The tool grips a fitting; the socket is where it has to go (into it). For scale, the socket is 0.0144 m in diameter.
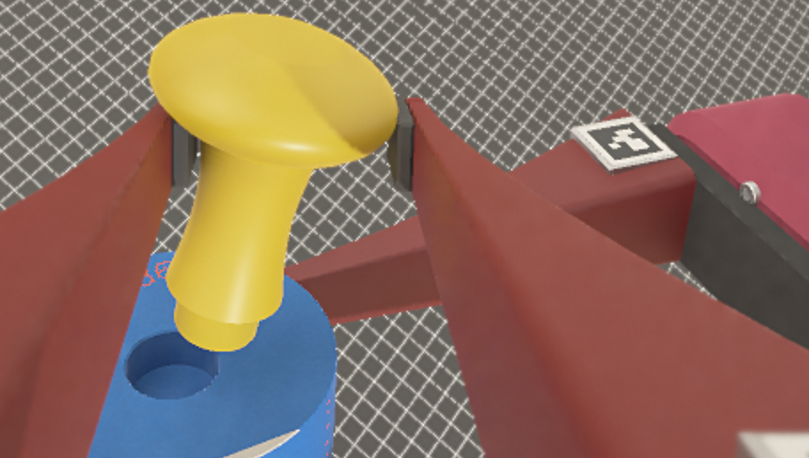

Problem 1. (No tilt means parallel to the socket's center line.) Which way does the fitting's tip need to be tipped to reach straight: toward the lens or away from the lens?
Away from the lens, by 4°.
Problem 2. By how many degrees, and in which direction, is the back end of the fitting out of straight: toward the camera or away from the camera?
4°, away from the camera
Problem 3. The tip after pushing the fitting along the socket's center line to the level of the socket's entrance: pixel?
(215, 369)
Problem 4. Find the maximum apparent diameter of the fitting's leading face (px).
80 px
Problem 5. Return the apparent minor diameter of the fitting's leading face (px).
50 px
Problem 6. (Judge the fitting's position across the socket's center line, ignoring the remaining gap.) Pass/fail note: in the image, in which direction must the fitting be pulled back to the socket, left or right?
Left
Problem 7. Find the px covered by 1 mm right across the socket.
6.5
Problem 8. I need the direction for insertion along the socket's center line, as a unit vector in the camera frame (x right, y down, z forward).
[-0.02, 0.89, 0.45]
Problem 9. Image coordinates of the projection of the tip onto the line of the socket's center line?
(170, 318)
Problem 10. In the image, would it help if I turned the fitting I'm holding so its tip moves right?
Yes
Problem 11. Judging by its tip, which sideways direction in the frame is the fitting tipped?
Left
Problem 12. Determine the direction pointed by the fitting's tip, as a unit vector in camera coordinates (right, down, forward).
[-0.23, 0.90, 0.36]
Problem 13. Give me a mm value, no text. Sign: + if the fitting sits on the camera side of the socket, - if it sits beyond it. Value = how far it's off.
2.0
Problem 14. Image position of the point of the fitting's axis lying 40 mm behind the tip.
(274, 89)
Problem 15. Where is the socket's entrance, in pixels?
(172, 363)
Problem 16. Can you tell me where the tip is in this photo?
(214, 324)
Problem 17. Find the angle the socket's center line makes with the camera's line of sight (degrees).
46°
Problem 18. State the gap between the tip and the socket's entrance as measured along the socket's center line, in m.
0.0090 m
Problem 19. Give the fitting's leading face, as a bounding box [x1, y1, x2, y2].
[175, 299, 253, 351]
